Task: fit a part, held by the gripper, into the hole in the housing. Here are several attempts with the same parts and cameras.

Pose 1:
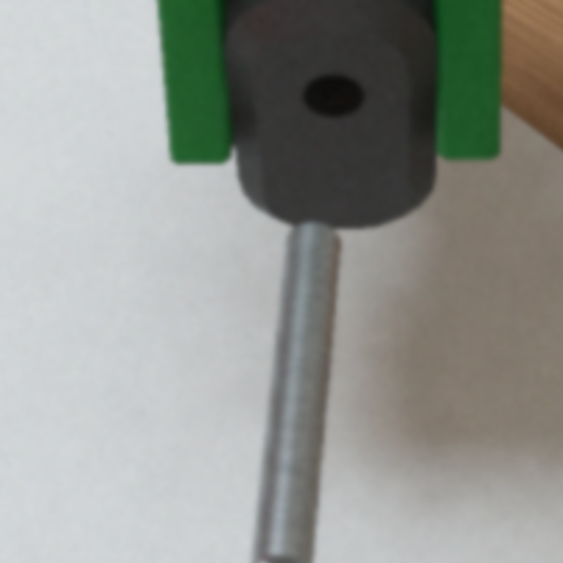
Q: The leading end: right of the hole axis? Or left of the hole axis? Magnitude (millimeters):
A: Left, 1.4 mm

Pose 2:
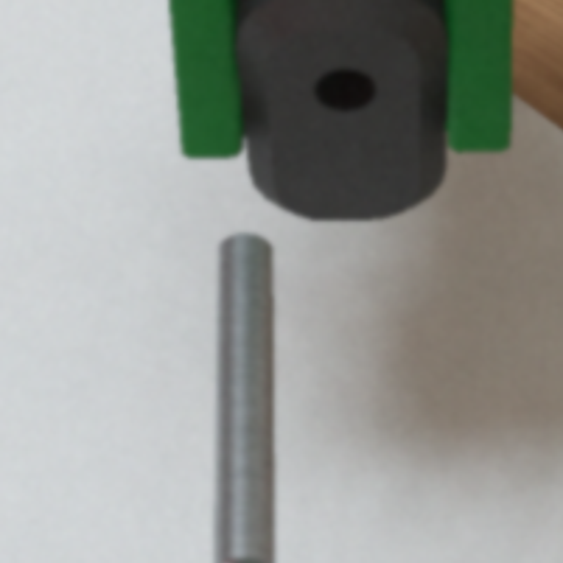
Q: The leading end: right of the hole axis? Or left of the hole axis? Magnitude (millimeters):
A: Left, 7.7 mm

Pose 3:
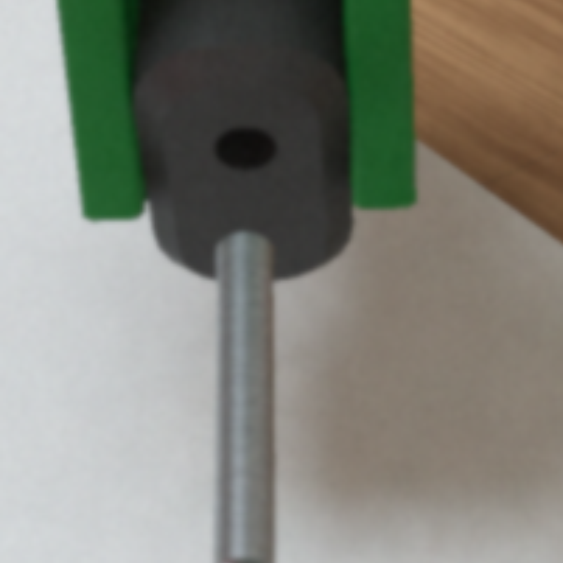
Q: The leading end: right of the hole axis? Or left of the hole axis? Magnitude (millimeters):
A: 0.0 mm

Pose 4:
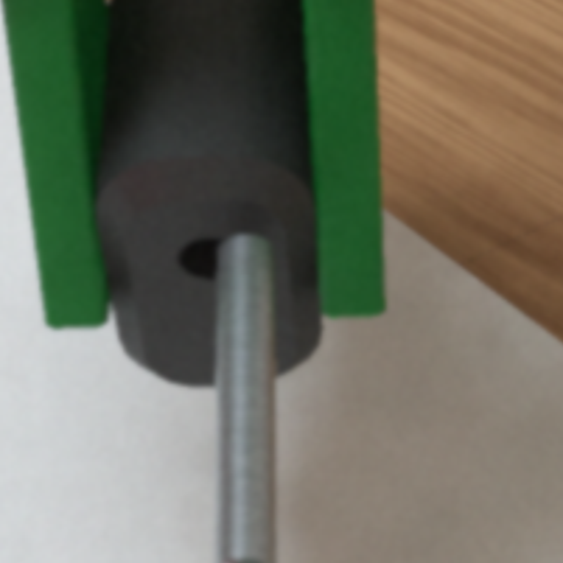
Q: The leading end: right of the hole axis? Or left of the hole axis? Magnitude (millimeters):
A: Right, 2.8 mm

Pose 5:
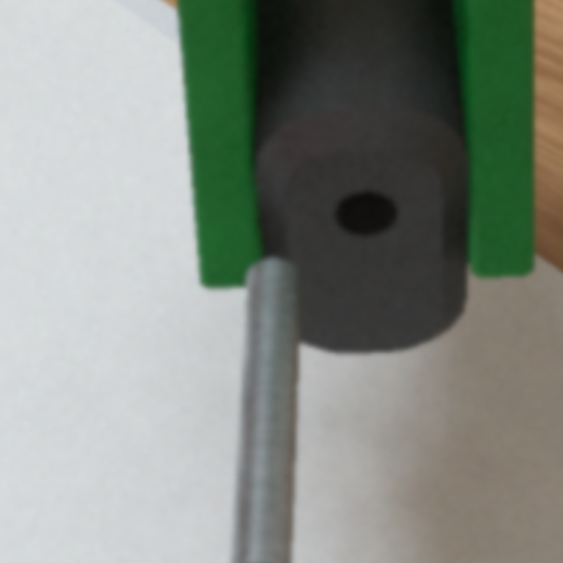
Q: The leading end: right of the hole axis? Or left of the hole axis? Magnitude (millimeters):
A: Left, 7.3 mm

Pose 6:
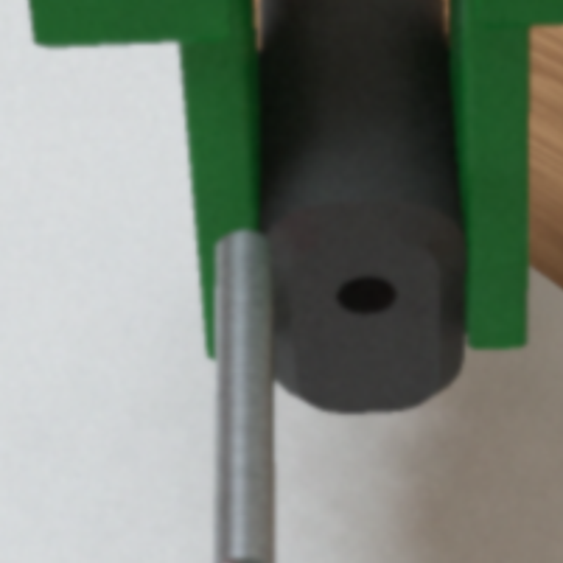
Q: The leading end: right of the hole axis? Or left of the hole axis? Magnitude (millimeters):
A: Left, 9.6 mm

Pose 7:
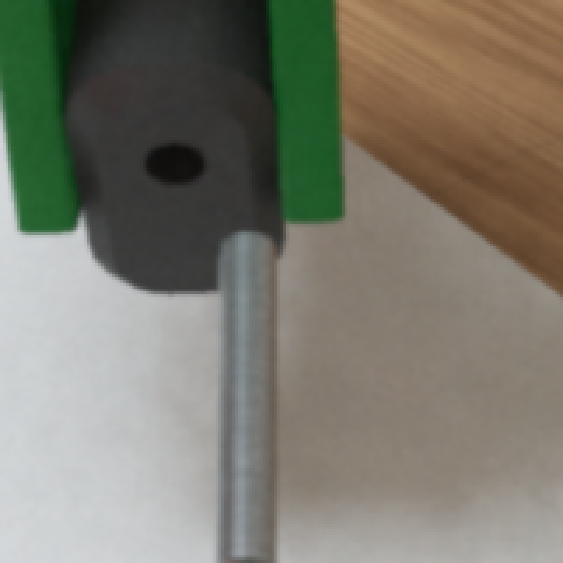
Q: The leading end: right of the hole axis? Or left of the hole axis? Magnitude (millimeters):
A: Right, 5.9 mm

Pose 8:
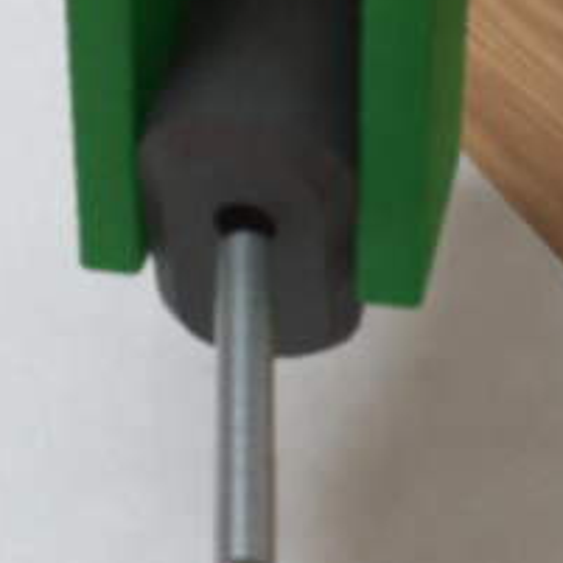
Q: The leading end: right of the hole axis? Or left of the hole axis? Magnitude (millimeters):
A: Right, 0.5 mm
